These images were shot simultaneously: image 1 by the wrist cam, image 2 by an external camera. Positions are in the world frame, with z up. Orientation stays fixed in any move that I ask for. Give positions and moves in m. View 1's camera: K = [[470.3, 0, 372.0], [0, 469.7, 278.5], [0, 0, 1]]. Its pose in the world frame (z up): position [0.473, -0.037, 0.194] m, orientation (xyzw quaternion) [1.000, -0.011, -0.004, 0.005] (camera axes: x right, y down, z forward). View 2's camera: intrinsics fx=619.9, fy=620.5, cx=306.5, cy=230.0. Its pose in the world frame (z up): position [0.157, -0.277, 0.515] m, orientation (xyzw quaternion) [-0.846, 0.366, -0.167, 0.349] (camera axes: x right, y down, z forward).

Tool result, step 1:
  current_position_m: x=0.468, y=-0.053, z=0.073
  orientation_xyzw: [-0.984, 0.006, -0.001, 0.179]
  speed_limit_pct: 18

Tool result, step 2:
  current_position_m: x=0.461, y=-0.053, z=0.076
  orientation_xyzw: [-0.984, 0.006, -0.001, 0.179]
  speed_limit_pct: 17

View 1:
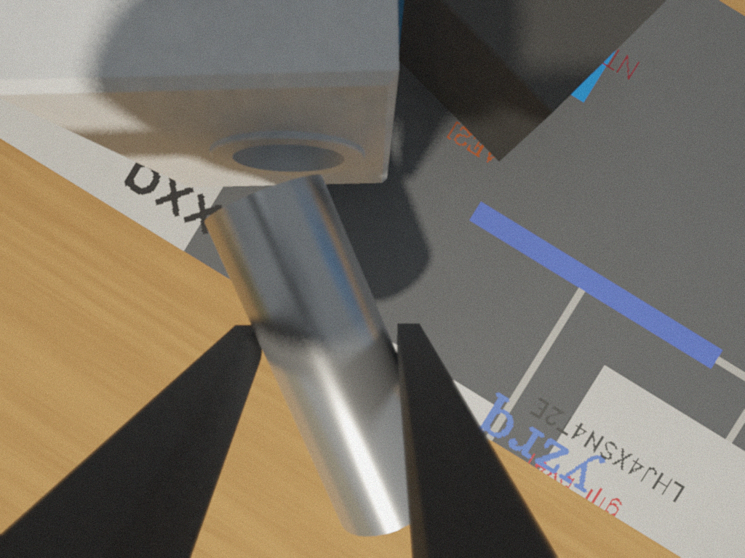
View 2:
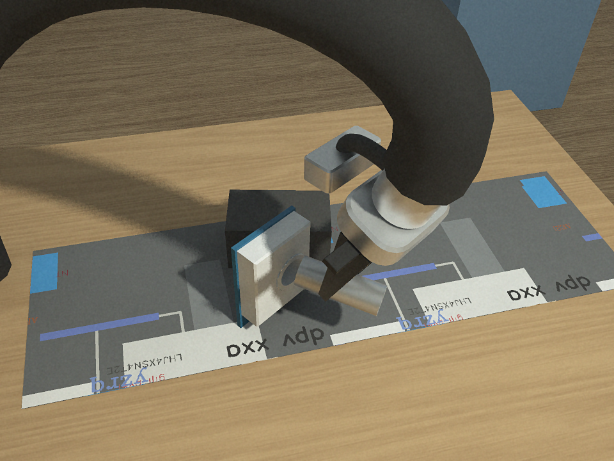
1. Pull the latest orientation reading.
[-0.984, 0.006, -0.001, 0.179]

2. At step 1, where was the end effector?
x=0.468, y=-0.053, z=0.073
